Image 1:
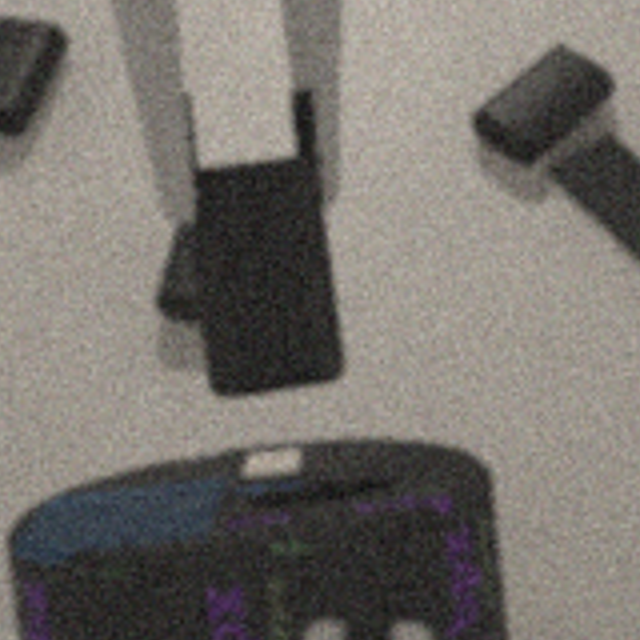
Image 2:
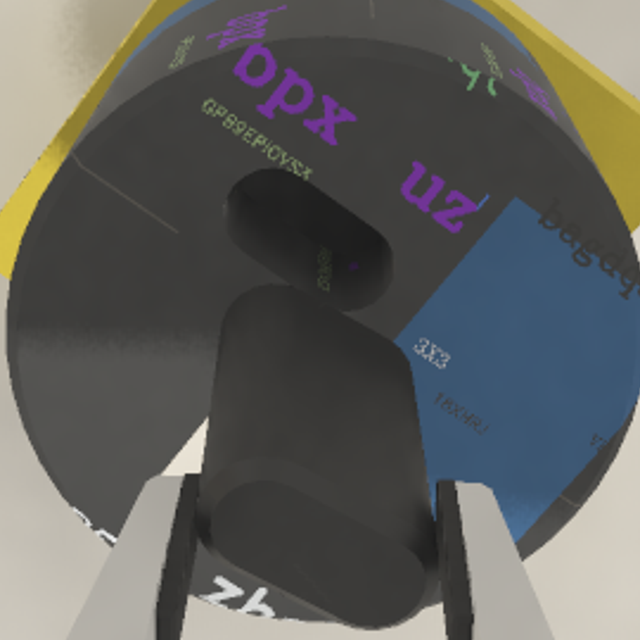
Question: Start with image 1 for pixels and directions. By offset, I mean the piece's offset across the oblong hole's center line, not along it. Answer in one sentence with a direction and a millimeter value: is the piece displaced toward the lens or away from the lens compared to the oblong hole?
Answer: It is displaced 3.6 mm away from the lens.

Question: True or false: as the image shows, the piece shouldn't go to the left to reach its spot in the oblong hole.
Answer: True

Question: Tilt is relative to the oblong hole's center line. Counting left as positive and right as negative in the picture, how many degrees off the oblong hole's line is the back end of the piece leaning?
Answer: 2°

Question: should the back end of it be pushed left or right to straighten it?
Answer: right

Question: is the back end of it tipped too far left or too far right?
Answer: left
